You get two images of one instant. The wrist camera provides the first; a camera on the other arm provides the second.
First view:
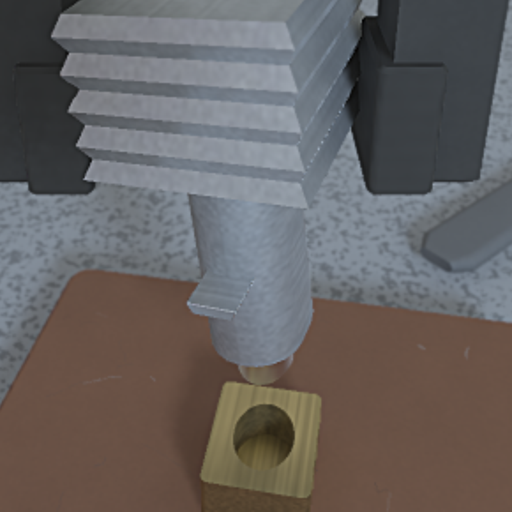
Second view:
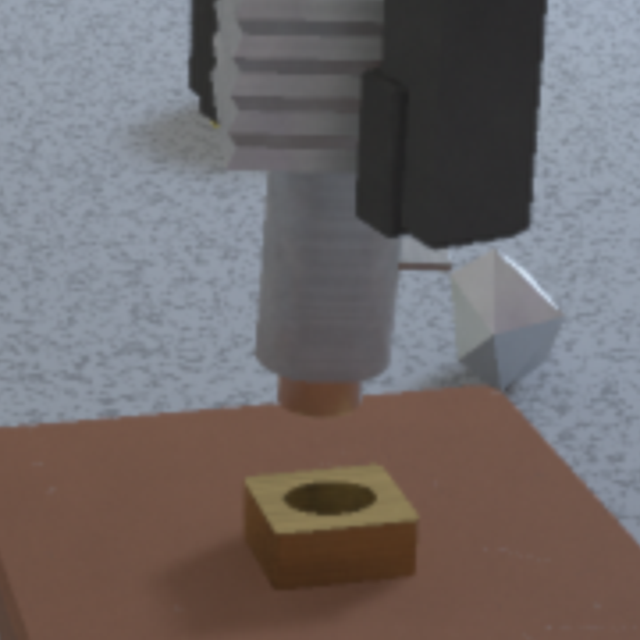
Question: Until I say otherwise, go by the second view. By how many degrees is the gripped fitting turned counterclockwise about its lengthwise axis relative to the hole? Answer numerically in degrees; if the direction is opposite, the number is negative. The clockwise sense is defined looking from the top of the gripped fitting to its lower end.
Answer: -11
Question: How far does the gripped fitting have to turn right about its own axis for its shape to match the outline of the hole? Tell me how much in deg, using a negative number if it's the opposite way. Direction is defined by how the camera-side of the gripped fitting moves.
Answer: 11
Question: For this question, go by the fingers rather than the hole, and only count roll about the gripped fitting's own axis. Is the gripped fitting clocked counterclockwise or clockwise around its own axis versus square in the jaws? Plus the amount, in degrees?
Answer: clockwise, 22°
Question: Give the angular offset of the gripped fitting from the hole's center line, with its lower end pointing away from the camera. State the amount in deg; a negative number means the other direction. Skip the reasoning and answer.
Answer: 6
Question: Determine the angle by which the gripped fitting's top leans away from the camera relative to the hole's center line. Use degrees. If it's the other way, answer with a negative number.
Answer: -6
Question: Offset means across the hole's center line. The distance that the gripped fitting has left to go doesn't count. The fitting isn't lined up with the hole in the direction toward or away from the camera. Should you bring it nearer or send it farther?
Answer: Farther
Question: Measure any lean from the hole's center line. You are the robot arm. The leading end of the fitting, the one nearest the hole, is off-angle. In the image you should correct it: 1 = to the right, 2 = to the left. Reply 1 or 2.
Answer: 1
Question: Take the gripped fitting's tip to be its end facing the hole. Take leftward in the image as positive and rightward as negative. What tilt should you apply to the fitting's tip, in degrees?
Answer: -2°
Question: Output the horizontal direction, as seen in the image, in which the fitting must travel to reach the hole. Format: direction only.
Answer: right
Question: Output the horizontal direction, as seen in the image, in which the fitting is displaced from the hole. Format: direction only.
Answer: left
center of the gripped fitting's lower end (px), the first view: (267, 358)
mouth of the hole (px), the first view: (263, 435)
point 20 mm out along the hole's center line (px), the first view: (267, 316)
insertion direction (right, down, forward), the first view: [0.00, 0.89, 0.46]
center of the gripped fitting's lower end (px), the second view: (318, 402)
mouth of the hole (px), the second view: (330, 497)
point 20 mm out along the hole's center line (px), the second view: (338, 326)
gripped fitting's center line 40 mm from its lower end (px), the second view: (348, 52)
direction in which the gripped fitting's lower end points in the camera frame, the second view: [-0.04, 0.89, 0.45]
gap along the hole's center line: 11.5 mm
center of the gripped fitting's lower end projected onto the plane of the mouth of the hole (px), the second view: (314, 499)
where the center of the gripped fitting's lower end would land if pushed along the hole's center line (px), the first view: (265, 424)
